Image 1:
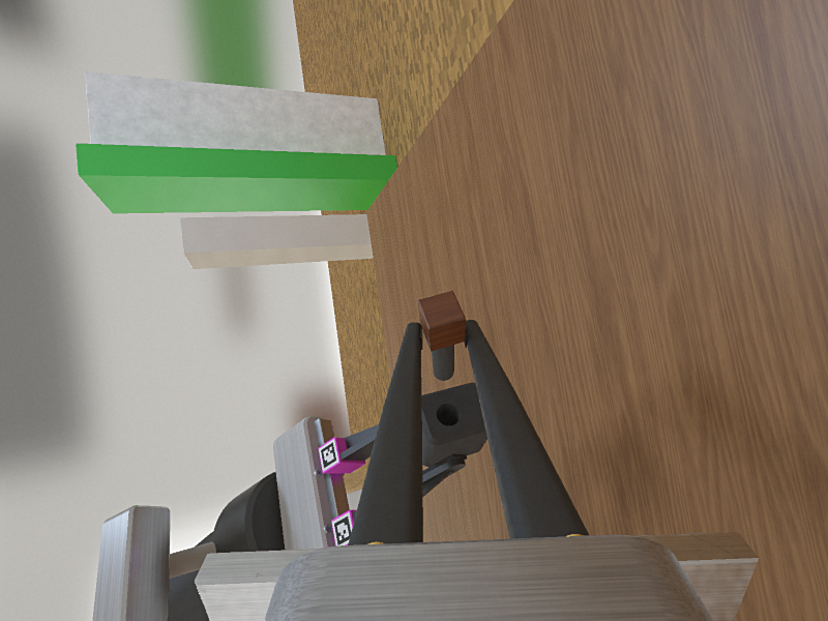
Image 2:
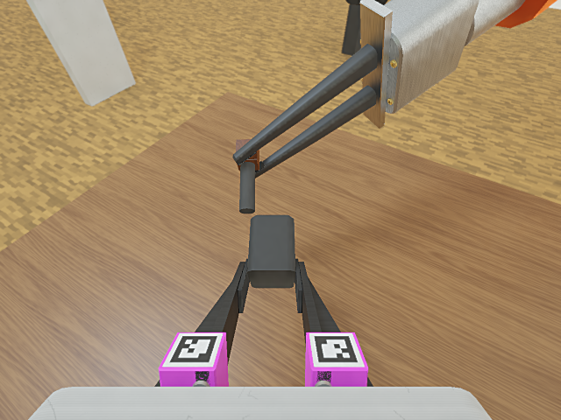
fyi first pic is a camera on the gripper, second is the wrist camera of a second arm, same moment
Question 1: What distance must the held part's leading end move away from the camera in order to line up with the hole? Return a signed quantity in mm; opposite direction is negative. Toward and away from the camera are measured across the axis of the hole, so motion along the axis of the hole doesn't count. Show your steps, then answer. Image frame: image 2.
Image 2: tip at (247, 211), hole at (274, 223)
Image 1: tip at (443, 371), hole at (448, 414)
Let g be the gap along the axis, d the offset away from image 2's camera, and s the offset to the right in image 2
s ≈ -18.3 mm
In image 2 it looks 8.1 mm out along the axis: 0.89 g - 0.46 d - 0.03 s = 8.1
In image 1 it looks 19.2 mm out along the axis: 0.42 g + 0.62 d - 0.66 s = 19.2
Solving: g = 10.7 mm, d = 4.3 mm
Final answer: -4.3

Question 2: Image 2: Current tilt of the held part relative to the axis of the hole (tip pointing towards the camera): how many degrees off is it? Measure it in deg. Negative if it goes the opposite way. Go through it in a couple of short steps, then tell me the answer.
Tip at (247, 211)
30 mm back along its center line: (247, 172)
If it were straight, that would be at (249, 176)
The difference has a component of 3.8 px towards the camera
At about 0.84 px/mm, that's 3.8 / 0.84 = 4.5 mm
Its back end leans asin(4.5 / 30) = 9° that way, so its tip points away from the camera
Final answer: -9

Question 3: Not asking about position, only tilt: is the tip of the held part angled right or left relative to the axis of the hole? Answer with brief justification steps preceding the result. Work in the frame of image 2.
Tip at (247, 211)
30 mm back along its center line: (247, 172)
If it were straight, that would be at (249, 176)
The difference has a component of 1.7 px left
At about 1.38 px/mm, that's 1.7 / 1.38 = 1.2 mm
Its back end leans asin(1.2 / 30) = 2° that way, so its tip points right
Final answer: Right

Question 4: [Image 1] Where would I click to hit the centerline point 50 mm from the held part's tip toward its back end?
(441, 313)

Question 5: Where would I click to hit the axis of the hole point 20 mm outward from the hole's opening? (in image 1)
(454, 397)

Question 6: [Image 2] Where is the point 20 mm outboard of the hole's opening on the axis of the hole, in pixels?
(274, 197)

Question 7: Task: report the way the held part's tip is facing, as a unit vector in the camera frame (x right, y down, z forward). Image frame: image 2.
[0.03, 0.93, -0.37]

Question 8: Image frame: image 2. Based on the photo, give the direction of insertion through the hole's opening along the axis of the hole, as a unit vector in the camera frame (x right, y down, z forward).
[0.00, 0.86, -0.51]

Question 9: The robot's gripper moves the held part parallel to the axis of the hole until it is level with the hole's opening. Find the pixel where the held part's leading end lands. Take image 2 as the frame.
(246, 225)

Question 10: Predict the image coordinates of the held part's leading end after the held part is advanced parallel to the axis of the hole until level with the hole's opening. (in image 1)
(440, 381)

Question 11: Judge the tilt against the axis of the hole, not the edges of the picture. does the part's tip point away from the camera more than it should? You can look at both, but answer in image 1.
yes

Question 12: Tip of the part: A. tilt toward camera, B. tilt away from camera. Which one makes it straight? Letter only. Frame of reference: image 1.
A
